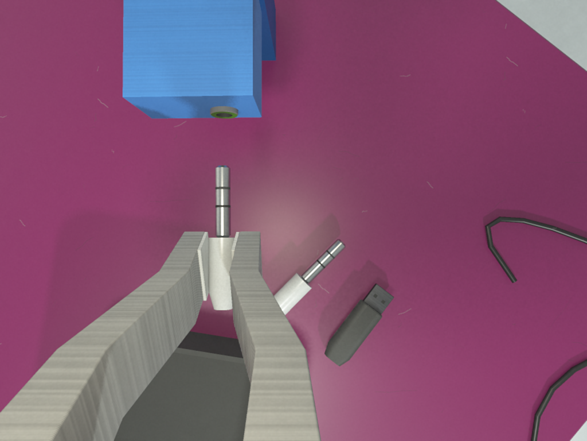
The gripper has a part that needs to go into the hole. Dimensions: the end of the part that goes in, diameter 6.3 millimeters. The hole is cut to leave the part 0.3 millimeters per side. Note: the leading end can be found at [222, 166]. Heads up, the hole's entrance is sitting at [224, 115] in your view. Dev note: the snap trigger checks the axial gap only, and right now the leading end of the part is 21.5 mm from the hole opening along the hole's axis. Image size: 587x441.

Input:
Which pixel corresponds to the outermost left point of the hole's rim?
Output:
[215, 114]
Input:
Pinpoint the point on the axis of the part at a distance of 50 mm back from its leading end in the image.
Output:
[223, 285]
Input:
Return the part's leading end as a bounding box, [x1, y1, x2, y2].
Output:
[217, 165, 228, 166]
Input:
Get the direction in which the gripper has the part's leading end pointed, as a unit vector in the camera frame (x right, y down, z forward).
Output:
[-0.01, -1.00, 0.03]
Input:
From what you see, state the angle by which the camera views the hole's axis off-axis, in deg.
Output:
75°
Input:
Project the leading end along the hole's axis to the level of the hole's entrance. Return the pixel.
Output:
[222, 115]
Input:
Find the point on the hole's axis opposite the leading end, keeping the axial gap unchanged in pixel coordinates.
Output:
[224, 166]
